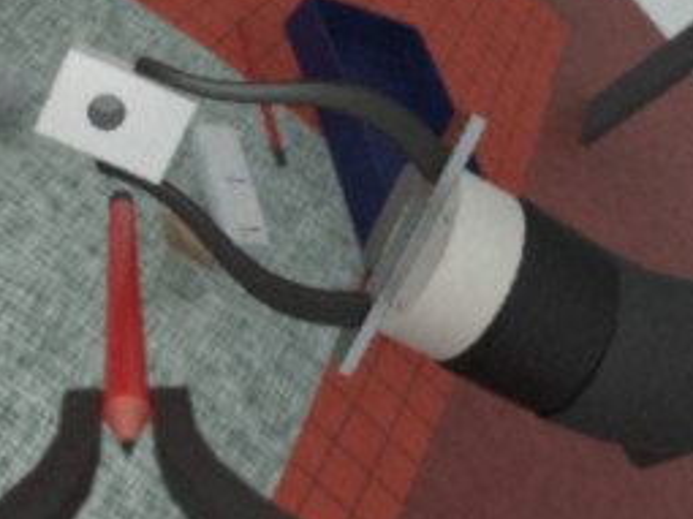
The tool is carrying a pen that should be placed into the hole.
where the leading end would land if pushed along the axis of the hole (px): [120, 180]
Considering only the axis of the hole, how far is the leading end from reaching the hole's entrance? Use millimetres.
Hard to tell when looking along the axis: about 19 to 46 mm. A side view would settle it.
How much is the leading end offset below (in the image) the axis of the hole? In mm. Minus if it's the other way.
23.1
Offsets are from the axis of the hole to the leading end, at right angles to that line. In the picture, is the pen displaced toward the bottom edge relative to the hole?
Yes
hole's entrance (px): [106, 112]
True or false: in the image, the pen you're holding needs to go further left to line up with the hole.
True
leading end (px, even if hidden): [121, 200]
